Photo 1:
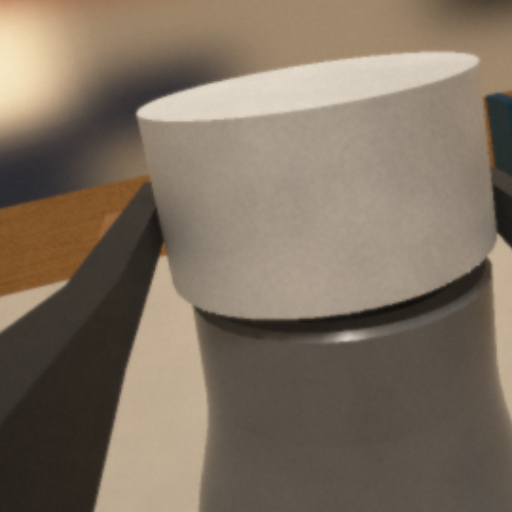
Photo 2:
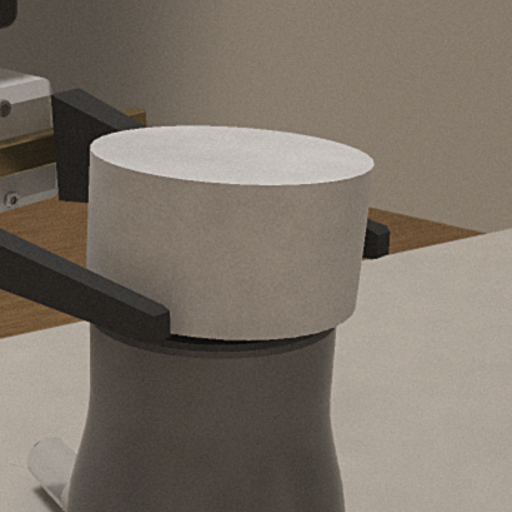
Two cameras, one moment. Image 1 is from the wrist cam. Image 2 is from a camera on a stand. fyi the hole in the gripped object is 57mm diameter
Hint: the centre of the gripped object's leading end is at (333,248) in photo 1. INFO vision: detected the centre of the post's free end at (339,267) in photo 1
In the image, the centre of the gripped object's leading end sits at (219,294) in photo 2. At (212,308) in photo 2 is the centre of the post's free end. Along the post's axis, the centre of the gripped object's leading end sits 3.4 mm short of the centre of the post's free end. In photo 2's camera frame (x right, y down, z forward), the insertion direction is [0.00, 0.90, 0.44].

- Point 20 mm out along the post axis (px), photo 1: (328,162)
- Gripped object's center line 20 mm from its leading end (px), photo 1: (317,143)
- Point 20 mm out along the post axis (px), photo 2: (215,220)
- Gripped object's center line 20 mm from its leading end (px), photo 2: (226,205)
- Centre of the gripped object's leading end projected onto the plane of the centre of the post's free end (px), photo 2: (218,309)
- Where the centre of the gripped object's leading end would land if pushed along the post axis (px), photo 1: (335,265)
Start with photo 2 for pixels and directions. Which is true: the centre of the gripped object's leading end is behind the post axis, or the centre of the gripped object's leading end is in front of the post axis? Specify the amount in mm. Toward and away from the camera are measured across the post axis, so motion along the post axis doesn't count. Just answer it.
0.5 mm in front
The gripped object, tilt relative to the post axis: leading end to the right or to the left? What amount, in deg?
2 degrees left
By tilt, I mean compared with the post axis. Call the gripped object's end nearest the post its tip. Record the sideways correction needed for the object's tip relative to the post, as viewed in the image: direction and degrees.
Right, 2°
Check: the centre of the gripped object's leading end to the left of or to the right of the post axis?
Right
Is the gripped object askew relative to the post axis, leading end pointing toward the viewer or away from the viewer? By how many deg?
1 degree toward
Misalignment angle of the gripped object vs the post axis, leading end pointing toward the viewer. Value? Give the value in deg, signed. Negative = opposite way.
1
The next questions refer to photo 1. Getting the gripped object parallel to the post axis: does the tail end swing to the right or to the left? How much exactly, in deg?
3 degrees right
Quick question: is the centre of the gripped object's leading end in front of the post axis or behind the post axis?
Behind
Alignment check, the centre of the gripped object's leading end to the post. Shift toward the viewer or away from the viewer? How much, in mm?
1.3 mm toward
